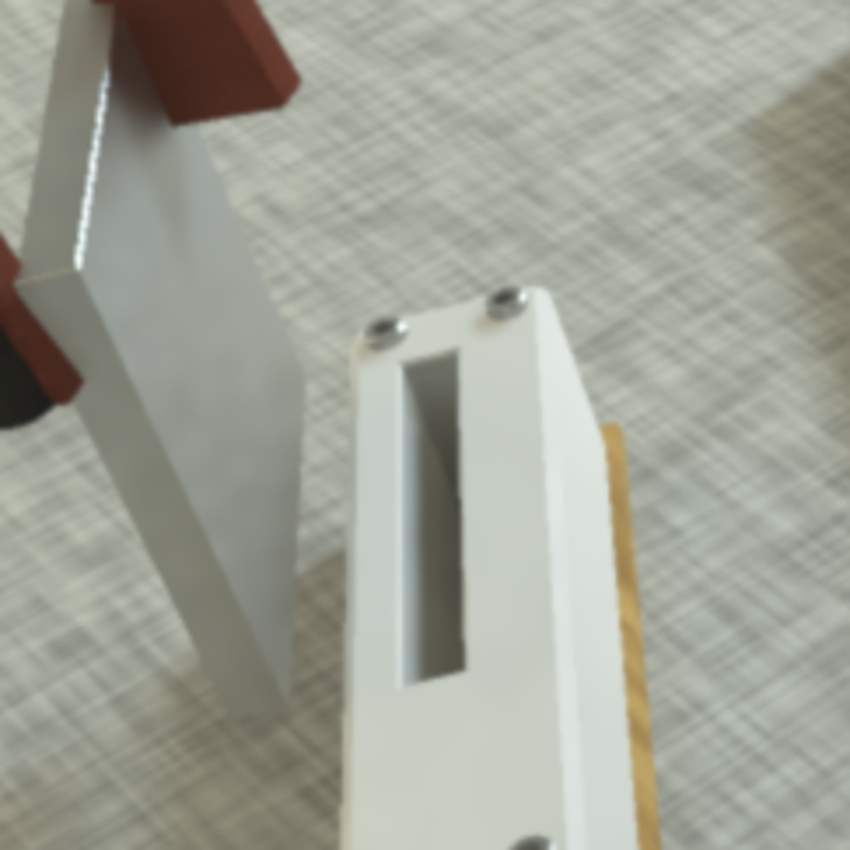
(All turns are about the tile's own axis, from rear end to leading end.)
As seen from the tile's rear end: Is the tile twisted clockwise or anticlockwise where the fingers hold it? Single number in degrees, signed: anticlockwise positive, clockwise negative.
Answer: 23

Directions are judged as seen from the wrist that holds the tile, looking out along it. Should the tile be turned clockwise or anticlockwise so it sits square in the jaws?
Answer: Clockwise

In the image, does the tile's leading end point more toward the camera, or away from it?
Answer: Away

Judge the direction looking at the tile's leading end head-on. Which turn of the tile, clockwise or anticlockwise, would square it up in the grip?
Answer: Anticlockwise
